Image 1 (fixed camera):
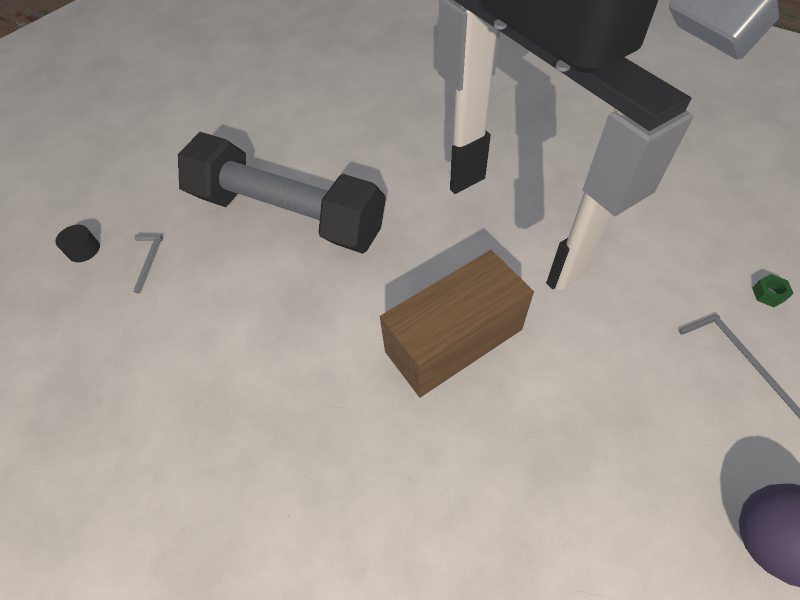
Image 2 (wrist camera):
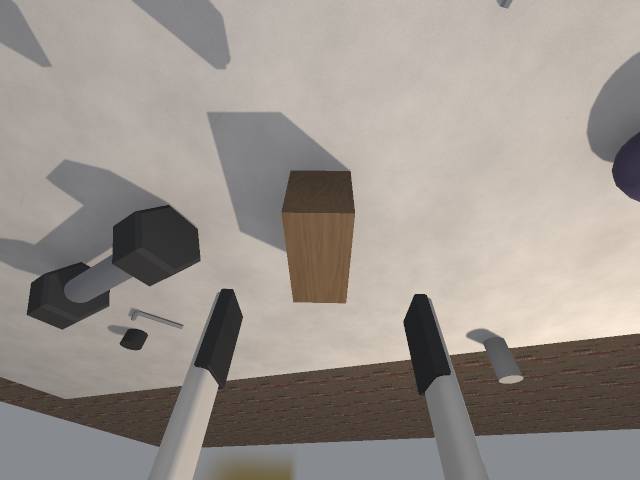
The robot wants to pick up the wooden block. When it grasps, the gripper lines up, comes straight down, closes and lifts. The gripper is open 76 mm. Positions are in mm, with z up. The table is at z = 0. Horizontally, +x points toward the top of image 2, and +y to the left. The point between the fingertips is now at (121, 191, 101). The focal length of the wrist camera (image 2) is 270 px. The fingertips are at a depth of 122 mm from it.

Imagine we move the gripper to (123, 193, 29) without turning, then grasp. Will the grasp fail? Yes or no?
No

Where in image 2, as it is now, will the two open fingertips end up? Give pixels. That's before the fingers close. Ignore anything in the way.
(262, 205) and (381, 208)

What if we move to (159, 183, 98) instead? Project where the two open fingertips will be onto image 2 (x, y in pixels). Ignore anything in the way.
(238, 236) and (450, 241)

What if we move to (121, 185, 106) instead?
(248, 314) and (422, 319)

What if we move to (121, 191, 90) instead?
(244, 284) and (403, 288)
